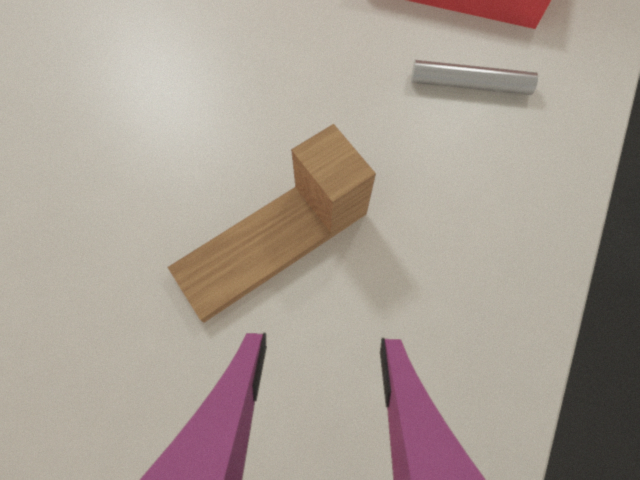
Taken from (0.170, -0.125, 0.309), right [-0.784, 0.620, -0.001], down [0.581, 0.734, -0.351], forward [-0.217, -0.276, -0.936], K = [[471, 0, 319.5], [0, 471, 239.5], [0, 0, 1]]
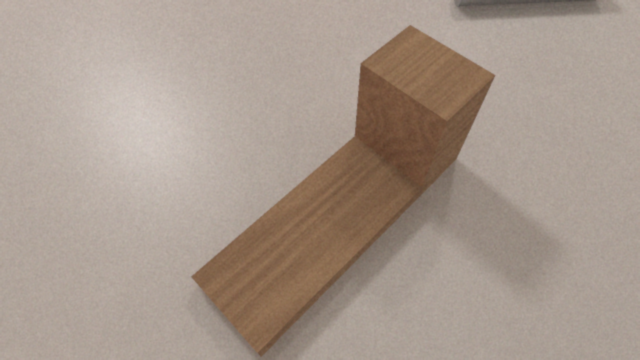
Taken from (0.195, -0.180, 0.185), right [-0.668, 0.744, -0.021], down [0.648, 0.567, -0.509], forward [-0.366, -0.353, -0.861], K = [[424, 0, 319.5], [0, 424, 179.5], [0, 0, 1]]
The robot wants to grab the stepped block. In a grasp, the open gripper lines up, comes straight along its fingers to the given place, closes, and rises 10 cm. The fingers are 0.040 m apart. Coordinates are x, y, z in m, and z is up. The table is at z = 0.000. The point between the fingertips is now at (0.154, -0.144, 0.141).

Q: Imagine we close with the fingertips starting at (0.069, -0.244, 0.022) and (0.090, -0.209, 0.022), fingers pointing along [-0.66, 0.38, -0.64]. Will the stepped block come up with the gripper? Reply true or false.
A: false
